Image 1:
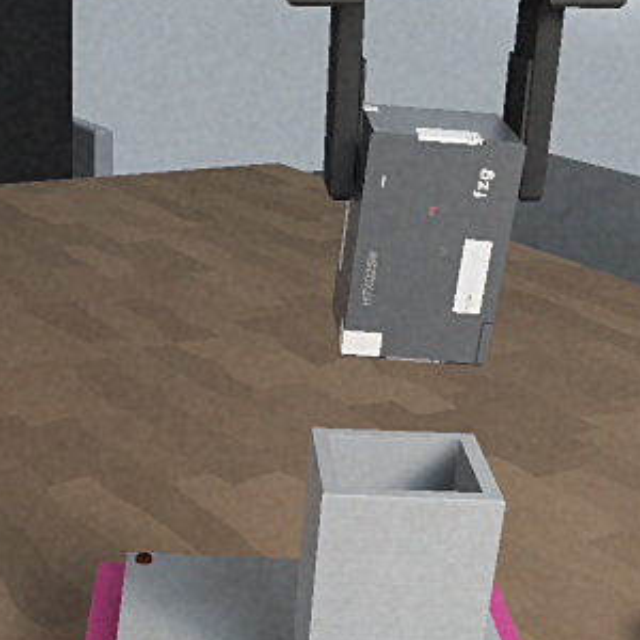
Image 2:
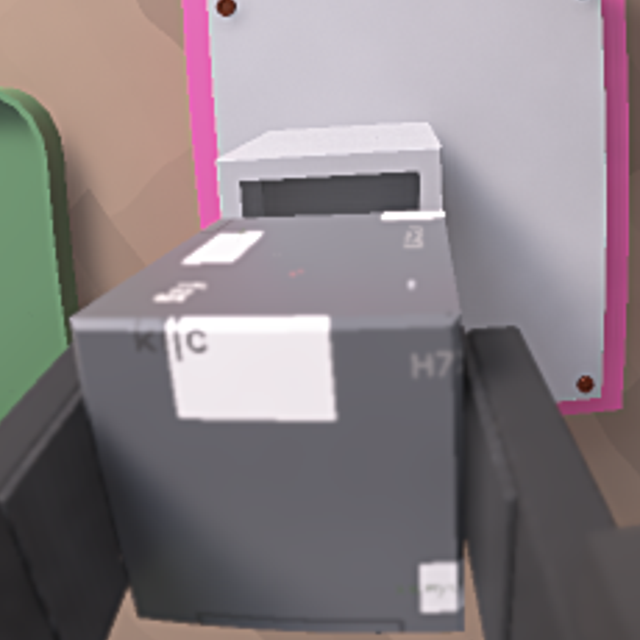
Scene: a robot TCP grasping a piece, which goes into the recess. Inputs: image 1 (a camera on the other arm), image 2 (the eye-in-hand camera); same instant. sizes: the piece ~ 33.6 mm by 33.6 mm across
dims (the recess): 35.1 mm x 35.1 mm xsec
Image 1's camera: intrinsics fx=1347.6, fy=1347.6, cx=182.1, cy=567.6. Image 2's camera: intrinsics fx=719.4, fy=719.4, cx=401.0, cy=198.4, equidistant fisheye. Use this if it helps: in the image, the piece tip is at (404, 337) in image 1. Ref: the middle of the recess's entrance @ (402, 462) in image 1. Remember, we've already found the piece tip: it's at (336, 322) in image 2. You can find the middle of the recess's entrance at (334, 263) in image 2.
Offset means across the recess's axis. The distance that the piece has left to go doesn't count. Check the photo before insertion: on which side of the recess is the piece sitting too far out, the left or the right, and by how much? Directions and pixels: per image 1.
The left, 3 mm
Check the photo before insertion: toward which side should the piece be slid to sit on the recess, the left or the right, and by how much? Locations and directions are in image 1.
The right, 3 mm
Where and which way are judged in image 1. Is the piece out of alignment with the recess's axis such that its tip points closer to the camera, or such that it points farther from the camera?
Farther
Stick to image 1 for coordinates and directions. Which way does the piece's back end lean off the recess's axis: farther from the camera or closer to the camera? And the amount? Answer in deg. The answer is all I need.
Closer, 1.7°
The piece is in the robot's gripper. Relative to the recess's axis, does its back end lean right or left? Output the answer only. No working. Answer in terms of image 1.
Right
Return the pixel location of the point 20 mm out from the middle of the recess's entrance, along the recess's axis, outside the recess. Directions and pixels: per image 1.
(411, 387)
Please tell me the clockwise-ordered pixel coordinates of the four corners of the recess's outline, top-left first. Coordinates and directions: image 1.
(328, 433), (460, 439), (483, 493), (339, 487)
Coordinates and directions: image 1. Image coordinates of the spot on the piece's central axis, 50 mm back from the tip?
(438, 125)
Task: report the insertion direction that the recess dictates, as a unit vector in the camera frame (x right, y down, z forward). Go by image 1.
[-0.03, 0.89, 0.46]
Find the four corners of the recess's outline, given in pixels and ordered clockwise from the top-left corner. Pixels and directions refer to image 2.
(239, 181), (419, 171), (427, 342), (257, 349)
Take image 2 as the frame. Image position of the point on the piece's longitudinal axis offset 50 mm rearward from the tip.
(273, 495)
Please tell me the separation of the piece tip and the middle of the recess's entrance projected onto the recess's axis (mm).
33 mm
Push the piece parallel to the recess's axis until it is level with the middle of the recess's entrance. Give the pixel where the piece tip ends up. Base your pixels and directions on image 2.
(349, 264)
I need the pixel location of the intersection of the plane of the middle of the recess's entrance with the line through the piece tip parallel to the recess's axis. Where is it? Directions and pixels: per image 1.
(390, 461)
